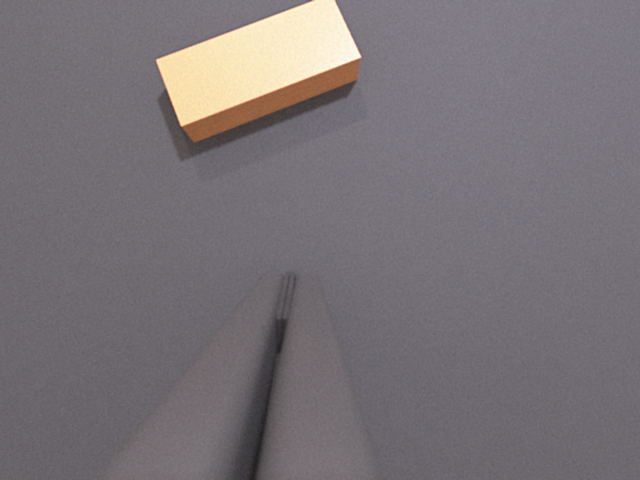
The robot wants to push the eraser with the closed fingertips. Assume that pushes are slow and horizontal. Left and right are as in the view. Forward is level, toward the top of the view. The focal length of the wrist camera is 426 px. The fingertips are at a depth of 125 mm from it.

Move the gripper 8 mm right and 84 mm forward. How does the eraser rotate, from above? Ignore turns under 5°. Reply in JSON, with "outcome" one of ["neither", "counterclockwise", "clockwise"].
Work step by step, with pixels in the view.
The push goes from [290, 286] to [318, 27].
In the view, it goes mostly up.
The center of mass is at [261, 70].
The push's line passes right of the center of mass.
Pushing up, right of the center of mass, turns it counterclockwise.
Answer: {"outcome": "counterclockwise"}
